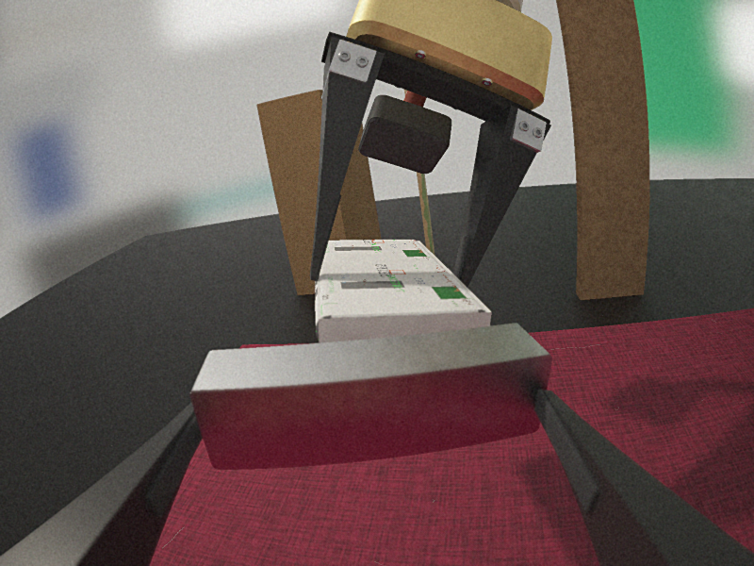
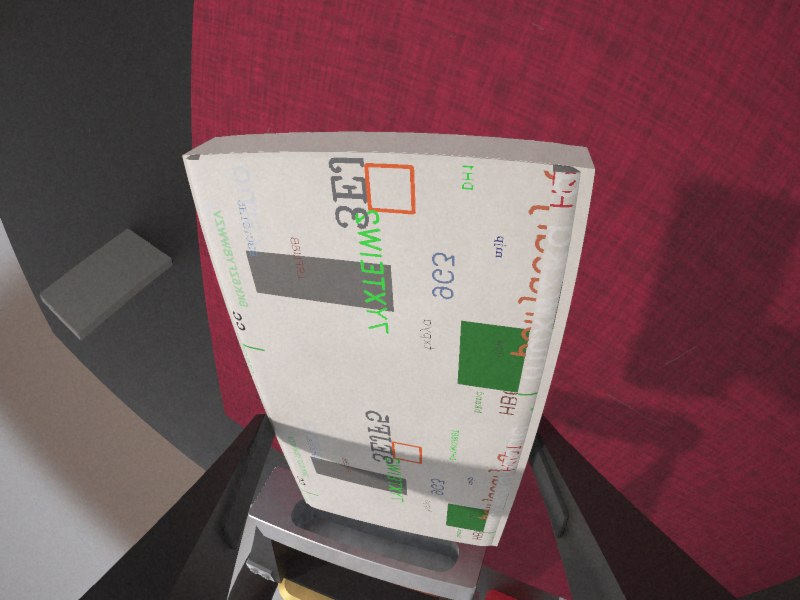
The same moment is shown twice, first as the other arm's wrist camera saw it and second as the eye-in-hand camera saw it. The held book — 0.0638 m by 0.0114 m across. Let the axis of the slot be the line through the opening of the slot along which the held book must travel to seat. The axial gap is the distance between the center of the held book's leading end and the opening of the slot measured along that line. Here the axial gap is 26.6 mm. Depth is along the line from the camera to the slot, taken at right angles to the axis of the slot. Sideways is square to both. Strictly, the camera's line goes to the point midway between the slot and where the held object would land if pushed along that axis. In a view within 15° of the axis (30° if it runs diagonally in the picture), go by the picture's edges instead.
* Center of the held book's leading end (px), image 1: (406, 328)
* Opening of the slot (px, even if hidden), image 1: (383, 369)
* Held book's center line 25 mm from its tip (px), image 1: (394, 302)
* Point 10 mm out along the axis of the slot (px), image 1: (378, 353)
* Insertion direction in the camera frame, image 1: [0.13, 0.31, -0.94]
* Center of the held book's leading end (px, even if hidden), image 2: (400, 514)
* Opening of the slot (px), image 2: (371, 534)
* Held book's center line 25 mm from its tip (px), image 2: (396, 476)
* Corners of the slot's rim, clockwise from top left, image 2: (301, 494), (462, 541), (452, 575), (286, 522)
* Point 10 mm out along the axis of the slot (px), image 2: (368, 524)
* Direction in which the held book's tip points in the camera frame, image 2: [0.05, 0.81, 0.59]
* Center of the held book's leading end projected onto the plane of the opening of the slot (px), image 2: (403, 543)
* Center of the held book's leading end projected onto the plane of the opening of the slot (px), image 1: (424, 365)
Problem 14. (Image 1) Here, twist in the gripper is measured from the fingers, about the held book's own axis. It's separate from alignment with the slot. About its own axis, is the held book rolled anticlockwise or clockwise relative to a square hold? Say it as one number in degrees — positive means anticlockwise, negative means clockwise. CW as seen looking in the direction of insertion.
-17
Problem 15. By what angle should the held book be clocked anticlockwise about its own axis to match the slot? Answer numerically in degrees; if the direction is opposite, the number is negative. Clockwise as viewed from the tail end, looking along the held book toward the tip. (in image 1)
-3
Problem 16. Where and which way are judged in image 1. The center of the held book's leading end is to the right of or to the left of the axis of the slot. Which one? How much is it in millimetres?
11.8 mm right
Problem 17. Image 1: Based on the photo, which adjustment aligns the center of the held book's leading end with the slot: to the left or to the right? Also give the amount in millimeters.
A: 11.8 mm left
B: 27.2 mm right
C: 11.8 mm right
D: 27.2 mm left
A
